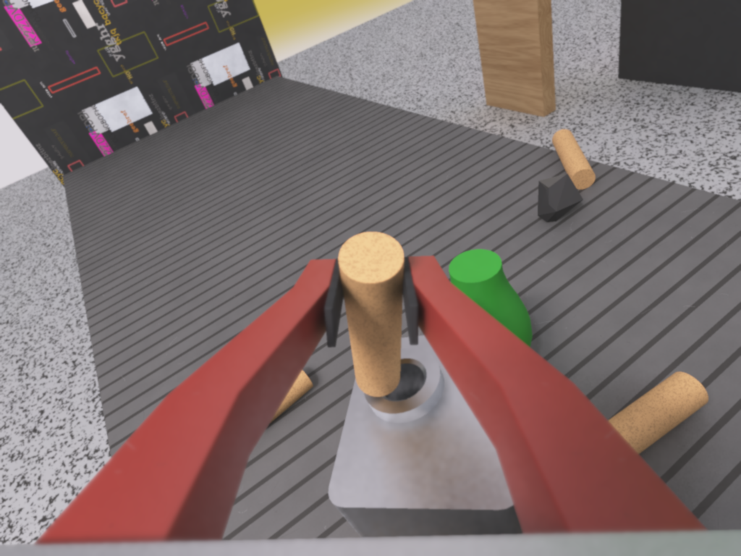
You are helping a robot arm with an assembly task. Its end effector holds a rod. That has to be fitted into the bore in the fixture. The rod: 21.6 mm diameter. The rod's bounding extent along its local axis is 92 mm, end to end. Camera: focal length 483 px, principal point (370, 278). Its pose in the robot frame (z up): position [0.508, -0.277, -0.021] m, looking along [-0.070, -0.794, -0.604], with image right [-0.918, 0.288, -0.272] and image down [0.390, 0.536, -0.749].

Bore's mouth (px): (401, 379)
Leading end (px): (377, 375)
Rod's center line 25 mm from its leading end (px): (376, 351)
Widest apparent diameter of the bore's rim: 45 px
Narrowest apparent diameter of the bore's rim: 34 px
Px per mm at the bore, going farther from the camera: 1.6
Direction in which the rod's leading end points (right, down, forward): [0.04, 0.59, 0.81]
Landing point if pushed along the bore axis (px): (380, 381)
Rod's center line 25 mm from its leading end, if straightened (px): (359, 341)
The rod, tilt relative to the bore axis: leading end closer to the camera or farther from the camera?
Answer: Farther
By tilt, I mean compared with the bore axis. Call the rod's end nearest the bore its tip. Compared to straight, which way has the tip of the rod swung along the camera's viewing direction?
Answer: Away from the camera
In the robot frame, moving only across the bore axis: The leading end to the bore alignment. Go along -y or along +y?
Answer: +y
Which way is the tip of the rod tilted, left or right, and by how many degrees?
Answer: Left, 11 degrees
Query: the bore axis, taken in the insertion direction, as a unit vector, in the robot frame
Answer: [-0.07, 0.04, -1.00]
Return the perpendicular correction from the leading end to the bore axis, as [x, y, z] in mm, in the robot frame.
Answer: [-9.2, 4.5, 0.8]
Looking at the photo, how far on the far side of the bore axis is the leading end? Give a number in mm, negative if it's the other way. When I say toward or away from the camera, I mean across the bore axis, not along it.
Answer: 4.9
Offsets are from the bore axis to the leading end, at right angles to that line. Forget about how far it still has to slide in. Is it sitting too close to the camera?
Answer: No
